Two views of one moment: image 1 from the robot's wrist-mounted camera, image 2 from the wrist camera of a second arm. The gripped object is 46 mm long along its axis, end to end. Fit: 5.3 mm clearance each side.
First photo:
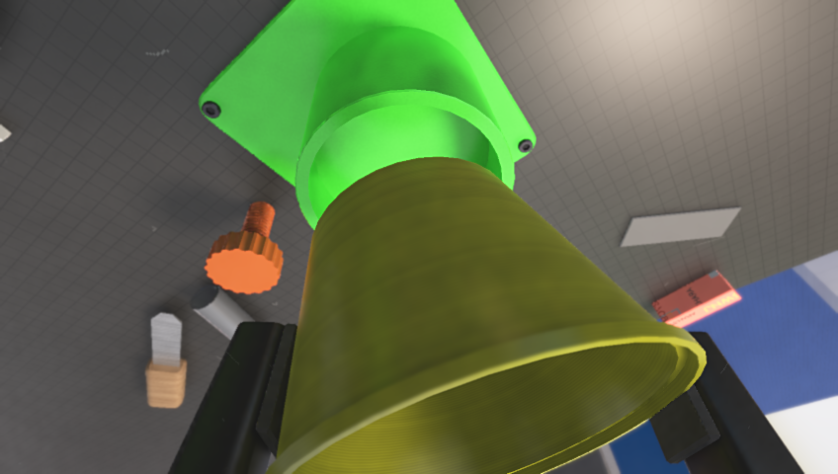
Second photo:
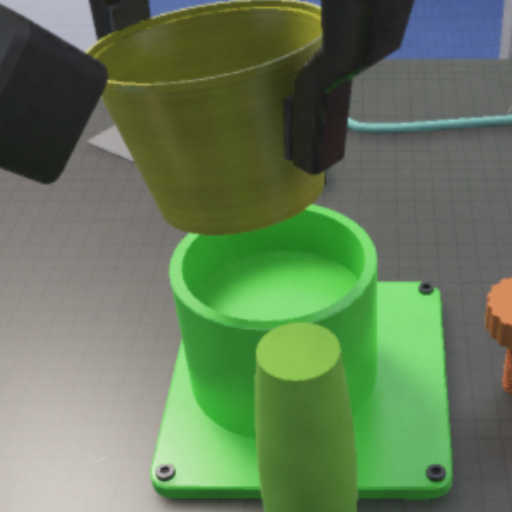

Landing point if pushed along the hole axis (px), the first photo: (408, 169)
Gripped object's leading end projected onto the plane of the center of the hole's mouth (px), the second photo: (252, 273)
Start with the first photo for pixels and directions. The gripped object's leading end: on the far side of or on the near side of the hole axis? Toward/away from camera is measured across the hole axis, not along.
Near side
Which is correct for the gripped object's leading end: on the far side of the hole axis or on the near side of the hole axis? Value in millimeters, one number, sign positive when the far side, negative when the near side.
-9.3
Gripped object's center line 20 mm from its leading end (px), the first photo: (441, 315)
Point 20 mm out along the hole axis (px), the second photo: (268, 208)
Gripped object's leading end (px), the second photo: (243, 194)
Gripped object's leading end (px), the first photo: (416, 243)
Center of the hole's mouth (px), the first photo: (407, 195)
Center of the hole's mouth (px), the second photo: (273, 259)
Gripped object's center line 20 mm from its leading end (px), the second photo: (228, 130)
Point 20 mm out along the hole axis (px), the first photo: (411, 241)
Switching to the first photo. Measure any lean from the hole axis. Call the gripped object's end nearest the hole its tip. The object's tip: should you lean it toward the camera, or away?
away
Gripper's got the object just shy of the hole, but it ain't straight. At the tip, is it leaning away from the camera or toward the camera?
Toward
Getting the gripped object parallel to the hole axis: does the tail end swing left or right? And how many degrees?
9.7 deg left
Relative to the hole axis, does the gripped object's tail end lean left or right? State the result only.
Right
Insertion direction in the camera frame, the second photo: [0.00, 0.74, 0.67]
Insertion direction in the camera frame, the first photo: [-0.09, -0.70, 0.71]
